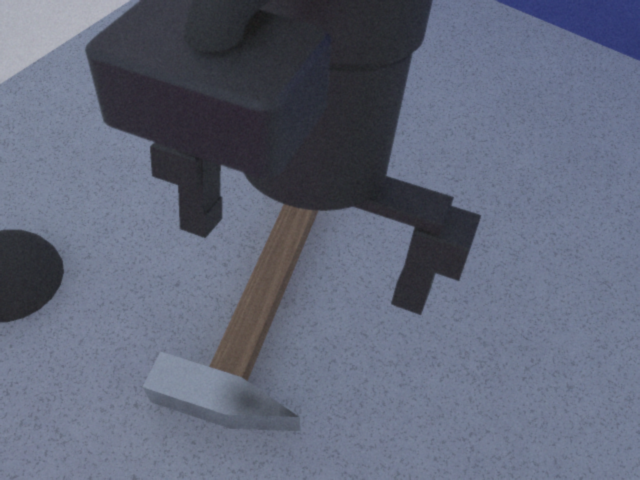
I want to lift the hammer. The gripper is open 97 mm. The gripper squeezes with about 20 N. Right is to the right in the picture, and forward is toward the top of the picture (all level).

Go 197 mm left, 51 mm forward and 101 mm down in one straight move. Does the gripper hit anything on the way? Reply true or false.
false
